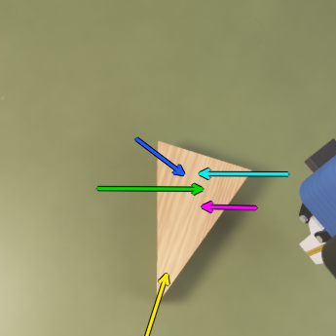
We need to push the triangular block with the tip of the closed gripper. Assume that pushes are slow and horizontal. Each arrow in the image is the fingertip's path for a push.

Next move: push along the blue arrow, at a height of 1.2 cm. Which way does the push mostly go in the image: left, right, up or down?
right

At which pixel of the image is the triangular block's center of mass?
[188, 207]

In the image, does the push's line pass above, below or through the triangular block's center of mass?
Above it

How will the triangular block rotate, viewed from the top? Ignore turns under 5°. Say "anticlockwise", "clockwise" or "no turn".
clockwise
